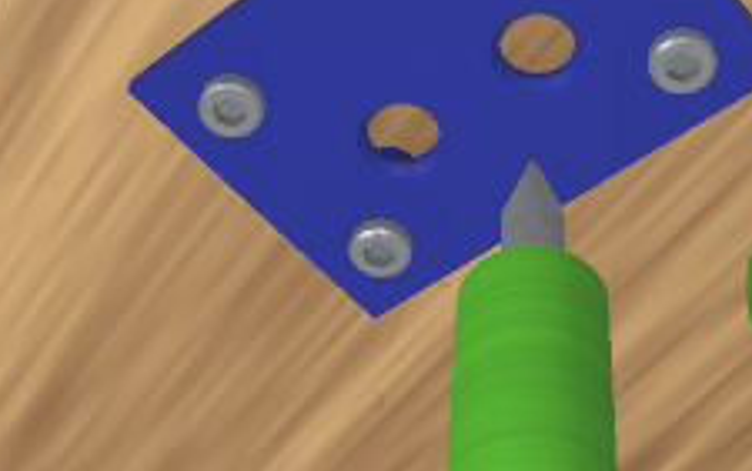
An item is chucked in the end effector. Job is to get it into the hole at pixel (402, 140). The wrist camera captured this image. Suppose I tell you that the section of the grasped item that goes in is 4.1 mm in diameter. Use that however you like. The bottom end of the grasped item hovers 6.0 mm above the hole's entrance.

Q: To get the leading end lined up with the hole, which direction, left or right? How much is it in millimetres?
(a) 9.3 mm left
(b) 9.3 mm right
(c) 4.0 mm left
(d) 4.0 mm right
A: a
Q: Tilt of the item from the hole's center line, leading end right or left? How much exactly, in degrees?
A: 0 degrees
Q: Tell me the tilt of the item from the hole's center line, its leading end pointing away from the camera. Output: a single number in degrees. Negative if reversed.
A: 2
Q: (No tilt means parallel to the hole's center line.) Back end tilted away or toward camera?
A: toward
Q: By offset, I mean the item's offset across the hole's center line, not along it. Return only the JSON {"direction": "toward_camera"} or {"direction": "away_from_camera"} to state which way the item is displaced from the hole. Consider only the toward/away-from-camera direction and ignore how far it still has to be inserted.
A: {"direction": "toward_camera"}
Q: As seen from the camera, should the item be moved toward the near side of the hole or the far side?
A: far
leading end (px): (533, 165)
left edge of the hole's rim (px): (366, 138)
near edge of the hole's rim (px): (403, 110)
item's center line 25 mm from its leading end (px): (532, 418)
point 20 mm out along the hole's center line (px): (382, 325)
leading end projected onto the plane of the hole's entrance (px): (533, 115)
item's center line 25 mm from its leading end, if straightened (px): (534, 427)
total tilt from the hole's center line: 2 degrees
